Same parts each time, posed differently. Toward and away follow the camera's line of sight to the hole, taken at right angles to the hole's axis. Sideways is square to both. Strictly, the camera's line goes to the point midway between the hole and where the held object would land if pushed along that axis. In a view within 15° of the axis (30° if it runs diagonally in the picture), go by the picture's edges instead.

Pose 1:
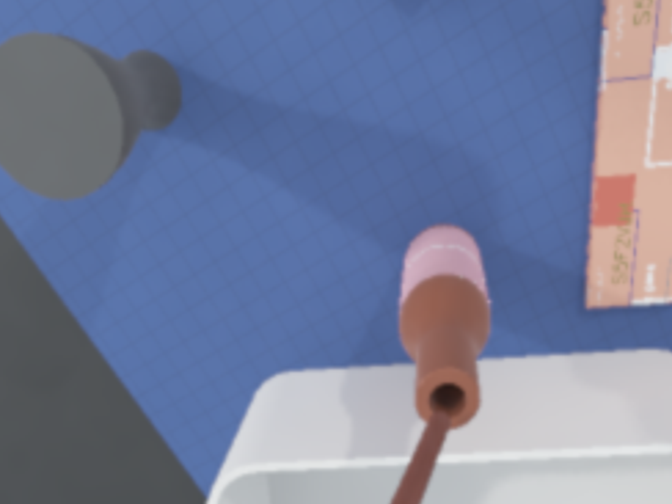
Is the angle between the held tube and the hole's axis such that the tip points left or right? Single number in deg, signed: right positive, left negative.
8

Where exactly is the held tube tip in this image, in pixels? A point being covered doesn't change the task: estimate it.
(439, 422)

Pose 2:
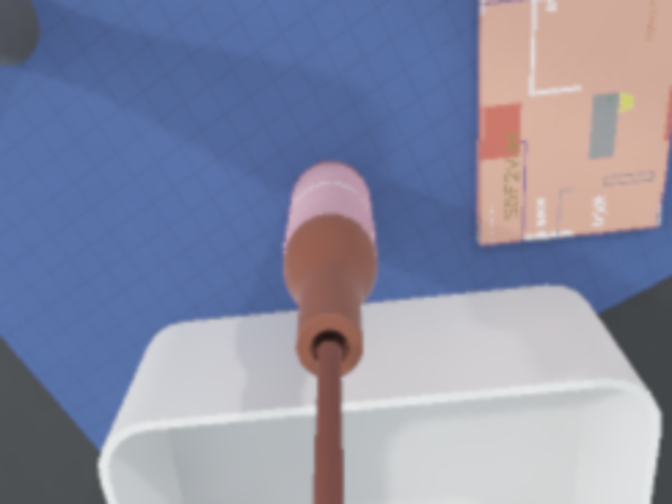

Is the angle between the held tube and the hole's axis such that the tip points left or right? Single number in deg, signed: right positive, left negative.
0

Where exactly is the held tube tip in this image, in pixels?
(329, 352)

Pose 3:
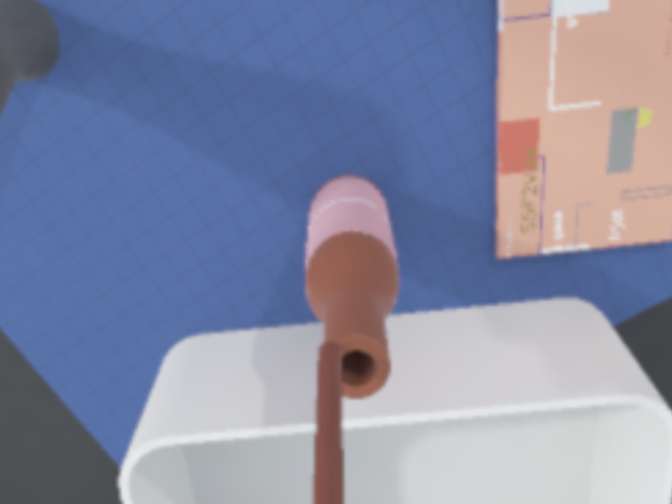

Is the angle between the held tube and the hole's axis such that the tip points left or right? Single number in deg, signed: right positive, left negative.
0

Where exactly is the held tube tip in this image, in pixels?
(329, 352)

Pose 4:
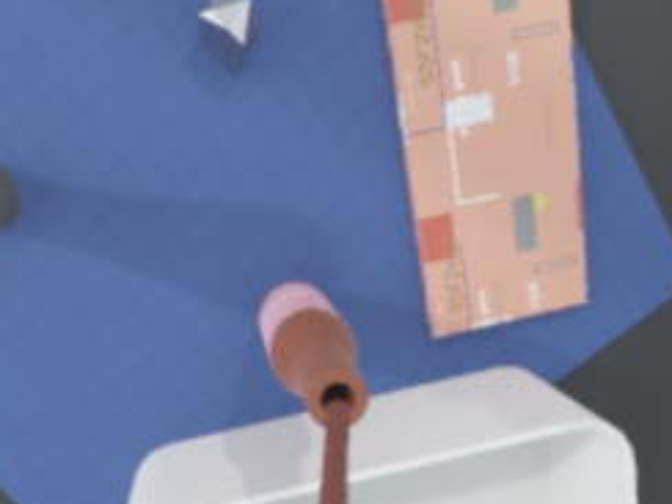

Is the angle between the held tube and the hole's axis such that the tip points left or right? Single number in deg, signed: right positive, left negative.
10

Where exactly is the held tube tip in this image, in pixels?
(338, 411)

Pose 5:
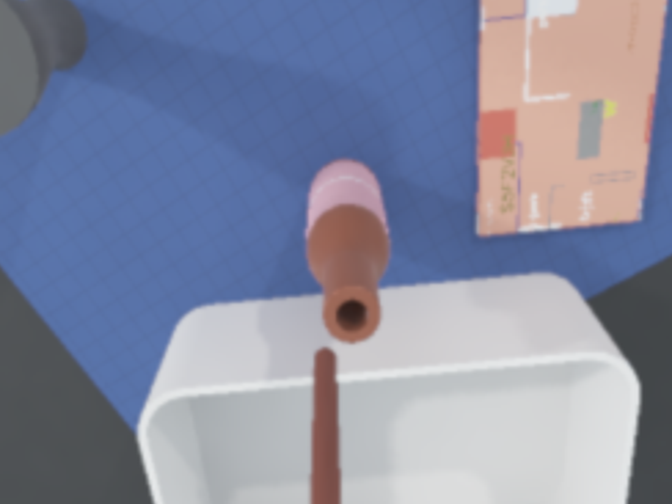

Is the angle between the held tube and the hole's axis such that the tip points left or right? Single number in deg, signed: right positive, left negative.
0

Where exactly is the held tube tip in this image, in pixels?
(325, 358)

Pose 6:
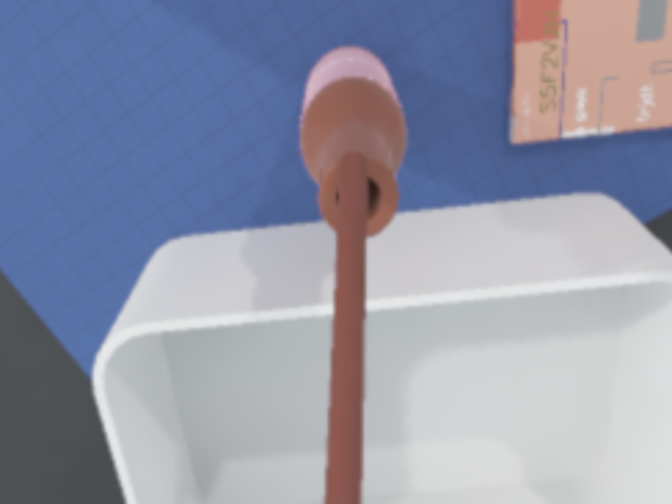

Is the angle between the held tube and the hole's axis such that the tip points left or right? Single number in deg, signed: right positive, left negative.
2

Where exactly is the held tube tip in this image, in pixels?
(353, 164)

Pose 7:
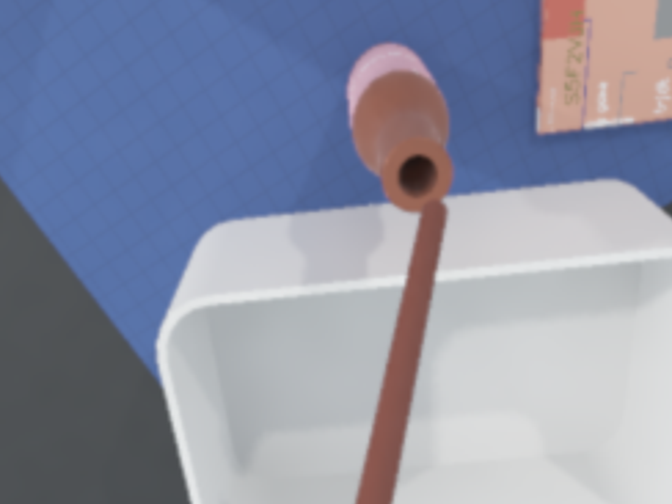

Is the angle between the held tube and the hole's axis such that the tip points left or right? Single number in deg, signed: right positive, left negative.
11

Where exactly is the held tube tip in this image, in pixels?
(434, 212)

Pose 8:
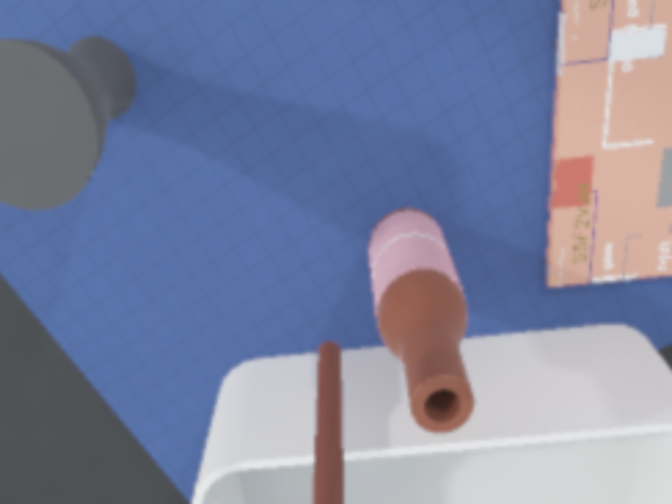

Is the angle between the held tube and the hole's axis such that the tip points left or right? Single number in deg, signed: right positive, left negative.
0

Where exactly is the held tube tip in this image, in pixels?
(329, 352)
